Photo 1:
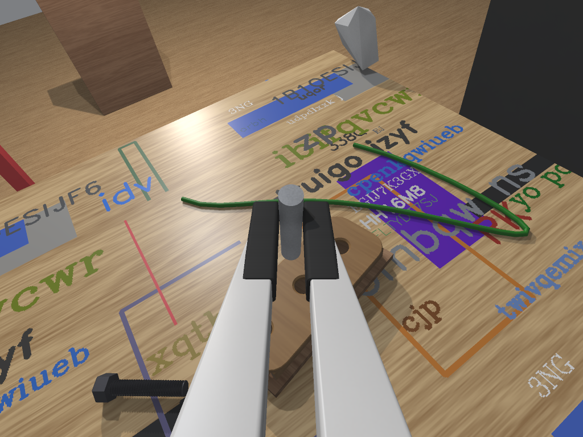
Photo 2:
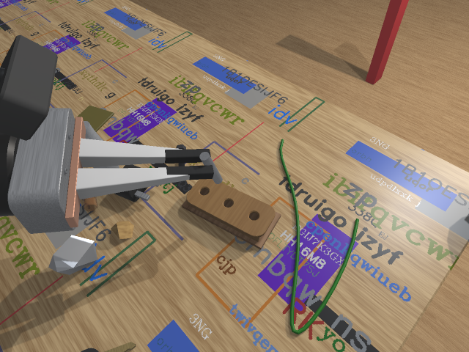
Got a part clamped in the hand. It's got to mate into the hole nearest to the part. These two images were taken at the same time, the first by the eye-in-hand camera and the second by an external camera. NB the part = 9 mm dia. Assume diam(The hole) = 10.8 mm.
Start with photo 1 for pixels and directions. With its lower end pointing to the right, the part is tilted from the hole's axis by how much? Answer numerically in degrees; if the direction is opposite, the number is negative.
-5

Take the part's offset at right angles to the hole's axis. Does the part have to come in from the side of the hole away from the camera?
No

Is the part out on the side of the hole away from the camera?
No

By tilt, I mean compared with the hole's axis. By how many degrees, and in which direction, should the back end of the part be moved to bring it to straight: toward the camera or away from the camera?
11°, away from the camera

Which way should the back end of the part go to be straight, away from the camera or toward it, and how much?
Away from the camera, 11 degrees.

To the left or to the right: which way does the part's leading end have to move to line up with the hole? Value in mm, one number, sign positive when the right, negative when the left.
3.2

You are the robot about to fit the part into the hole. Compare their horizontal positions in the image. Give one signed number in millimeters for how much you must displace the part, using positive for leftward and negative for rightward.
-3.2 mm
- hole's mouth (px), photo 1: [303, 284]
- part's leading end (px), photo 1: [290, 251]
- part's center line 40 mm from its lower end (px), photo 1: [290, 205]
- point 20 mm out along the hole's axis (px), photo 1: [300, 265]
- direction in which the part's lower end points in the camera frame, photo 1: [0.00, 0.49, 0.87]
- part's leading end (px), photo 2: [218, 180]
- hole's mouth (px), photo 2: [228, 202]
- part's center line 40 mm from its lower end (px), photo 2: [206, 159]
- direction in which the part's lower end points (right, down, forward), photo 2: [0.22, 0.48, 0.85]
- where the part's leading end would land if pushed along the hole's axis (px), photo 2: [222, 202]
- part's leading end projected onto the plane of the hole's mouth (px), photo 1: [299, 294]
